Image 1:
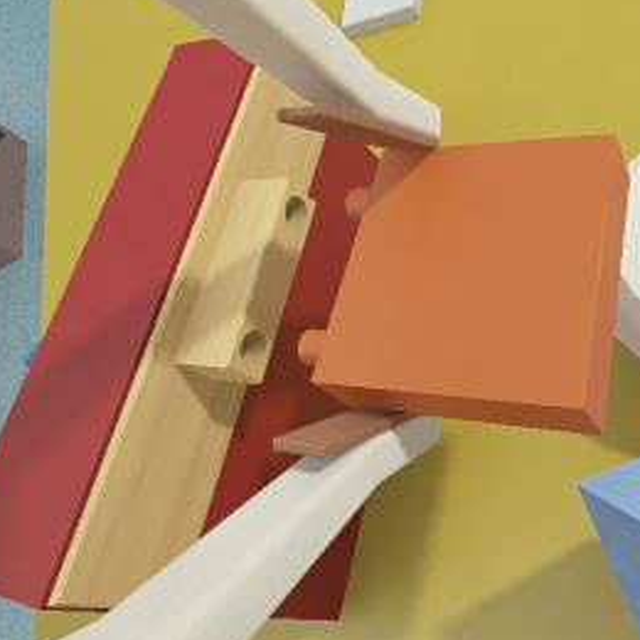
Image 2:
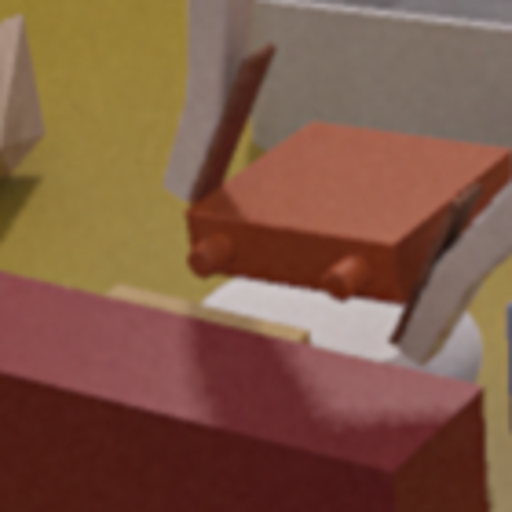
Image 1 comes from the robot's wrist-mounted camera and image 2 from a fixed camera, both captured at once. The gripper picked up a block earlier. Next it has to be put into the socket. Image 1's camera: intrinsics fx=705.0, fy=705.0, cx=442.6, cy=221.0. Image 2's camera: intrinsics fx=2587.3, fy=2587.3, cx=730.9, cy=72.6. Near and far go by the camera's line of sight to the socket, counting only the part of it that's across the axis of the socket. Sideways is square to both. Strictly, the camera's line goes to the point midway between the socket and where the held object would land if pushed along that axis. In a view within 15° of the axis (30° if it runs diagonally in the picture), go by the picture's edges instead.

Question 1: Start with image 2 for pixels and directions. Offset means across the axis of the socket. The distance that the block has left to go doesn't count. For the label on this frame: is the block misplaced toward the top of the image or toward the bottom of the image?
Top
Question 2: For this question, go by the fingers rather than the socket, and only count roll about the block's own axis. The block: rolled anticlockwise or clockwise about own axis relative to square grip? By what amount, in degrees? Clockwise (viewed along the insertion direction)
29° clockwise
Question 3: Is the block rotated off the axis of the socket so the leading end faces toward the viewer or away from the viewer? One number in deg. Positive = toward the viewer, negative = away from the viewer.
0
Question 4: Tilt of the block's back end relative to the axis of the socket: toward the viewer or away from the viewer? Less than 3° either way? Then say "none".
none
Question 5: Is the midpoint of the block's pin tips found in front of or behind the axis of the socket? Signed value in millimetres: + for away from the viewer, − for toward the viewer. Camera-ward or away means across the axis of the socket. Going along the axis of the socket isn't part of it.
-2.7
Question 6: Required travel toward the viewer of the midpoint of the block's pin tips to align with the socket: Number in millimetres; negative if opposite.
-2.7
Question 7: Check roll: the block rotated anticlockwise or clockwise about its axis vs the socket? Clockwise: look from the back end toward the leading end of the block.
clockwise
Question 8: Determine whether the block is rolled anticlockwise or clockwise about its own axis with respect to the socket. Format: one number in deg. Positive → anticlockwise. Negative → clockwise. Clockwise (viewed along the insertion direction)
-3
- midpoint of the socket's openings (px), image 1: (275, 278)
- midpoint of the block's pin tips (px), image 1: (331, 272)
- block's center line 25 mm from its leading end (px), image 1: (443, 274)
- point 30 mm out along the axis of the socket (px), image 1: (397, 280)
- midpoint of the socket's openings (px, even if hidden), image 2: (216, 332)
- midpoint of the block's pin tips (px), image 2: (266, 276)
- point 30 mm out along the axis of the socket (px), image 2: (304, 265)
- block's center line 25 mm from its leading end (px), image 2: (336, 223)
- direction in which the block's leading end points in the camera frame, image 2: [-0.41, 0.36, -0.84]
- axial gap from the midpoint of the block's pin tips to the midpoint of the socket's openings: 16.9 mm
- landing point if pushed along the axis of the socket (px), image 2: (216, 314)
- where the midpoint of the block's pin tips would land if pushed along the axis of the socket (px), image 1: (264, 271)
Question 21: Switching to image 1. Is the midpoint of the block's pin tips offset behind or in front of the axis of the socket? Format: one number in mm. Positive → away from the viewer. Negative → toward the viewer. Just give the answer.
-3.6
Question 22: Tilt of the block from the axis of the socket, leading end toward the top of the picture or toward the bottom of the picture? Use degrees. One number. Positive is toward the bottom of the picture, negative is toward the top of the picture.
0
